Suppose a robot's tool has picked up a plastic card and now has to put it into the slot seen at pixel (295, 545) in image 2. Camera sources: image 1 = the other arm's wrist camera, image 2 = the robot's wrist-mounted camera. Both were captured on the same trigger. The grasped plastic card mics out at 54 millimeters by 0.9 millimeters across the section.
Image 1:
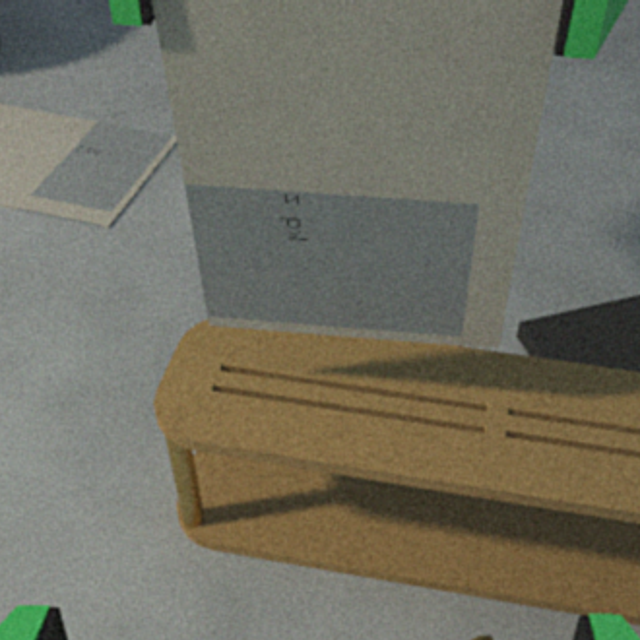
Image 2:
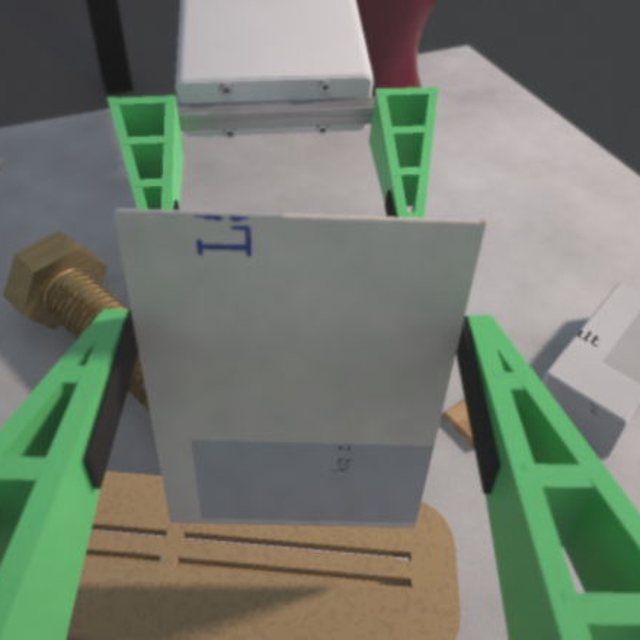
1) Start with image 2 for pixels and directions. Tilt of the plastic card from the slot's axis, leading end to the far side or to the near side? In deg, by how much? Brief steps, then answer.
Leading end at (293, 524)
50 mm back along its center line: (296, 376)
If it were straight, that would be at (291, 386)
The difference has a component of 9.2 px to the far side
At about 4.73 px/mm, that's 9.2 / 4.73 = 1.9 mm
Its tail end leans asin(1.9 / 50) = 2° that way, so its leading end points to the near side
Answer: Near side, 2°

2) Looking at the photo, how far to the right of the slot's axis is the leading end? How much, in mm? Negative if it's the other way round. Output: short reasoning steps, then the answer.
Leading end at (293, 524), slot at (295, 545)
Gap along the axis ≈ 16.6 mm
Pushed straight in, it lands at (293, 558)
Its miss has a component of 2.3 px left
Scale that way ≈ 4.2 px/mm
Offset = 2.3 / 4.2 = 0.5 mm
Answer: -0.5

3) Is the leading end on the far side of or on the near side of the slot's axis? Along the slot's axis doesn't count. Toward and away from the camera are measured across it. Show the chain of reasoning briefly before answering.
Image 2: leading end at (293, 524), slot at (295, 545)
Image 1: leading end at (352, 336), slot at (347, 408)
Let g be the gap along the axis, d the offset away from image 2's camera, and s the offset to the right in image 2
s ≈ -0.5 mm
In image 2 it looks 4.3 mm out along the axis: 0.41 g + 0.91 d = 4.3
In image 1 it looks 13.4 mm out along the axis: 0.68 g - 0.73 d + 0.04 s = 13.4
Solving: g = 16.7 mm, d = -2.8 mm
Answer: Near side

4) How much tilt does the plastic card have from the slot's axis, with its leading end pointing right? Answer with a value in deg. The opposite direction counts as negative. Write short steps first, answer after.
Leading end at (293, 524)
50 mm back along its center line: (296, 376)
If it were straight, that would be at (291, 386)
The difference has a component of 5.7 px right
At about 5.69 px/mm, that's 5.7 / 5.69 = 1.0 mm
Its tail end leans asin(1.0 / 50) = 1° that way, so its leading end points left
Answer: -1

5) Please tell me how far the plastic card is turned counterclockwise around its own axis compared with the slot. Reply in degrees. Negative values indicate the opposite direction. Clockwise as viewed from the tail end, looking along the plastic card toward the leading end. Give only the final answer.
4

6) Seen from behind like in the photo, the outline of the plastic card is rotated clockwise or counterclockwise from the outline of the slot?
counterclockwise
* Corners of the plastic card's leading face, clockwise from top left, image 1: (217, 323), (491, 345), (491, 348), (216, 326)
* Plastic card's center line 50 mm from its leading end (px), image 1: (352, 79)
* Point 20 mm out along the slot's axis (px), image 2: (295, 504)
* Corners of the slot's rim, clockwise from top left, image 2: (186, 532), (407, 552), (407, 559), (184, 539)
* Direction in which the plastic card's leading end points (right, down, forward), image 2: [-0.04, 0.81, 0.59]
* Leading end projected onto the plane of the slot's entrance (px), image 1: (350, 398)

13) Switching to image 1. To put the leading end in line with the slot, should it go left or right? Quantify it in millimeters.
Left, 0.7 mm

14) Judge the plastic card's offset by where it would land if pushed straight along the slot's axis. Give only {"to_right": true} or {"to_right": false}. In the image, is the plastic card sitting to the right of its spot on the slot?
{"to_right": true}

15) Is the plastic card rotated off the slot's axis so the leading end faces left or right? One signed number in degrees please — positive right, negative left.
1
